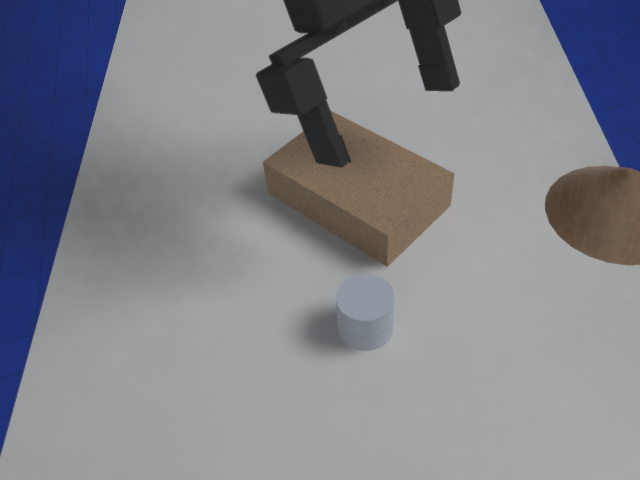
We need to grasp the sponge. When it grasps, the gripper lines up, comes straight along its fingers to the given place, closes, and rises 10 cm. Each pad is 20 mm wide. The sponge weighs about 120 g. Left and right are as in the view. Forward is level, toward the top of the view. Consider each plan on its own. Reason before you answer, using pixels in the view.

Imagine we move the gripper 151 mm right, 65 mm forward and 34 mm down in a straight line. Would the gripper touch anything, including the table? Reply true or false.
Path of the gripper's tip: [391, 124] to [633, 87]
Height above the table: 72 mm to 38 mm
Nothing is in the way.
Answer: false

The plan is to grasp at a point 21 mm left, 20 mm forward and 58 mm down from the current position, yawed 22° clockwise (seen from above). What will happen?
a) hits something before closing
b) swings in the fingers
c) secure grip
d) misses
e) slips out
Open fingertips: [293, 199] and [408, 162]
Their height above the table: 14 mm
Way in: a finger hits the sponge at [280, 167].
Answer: a
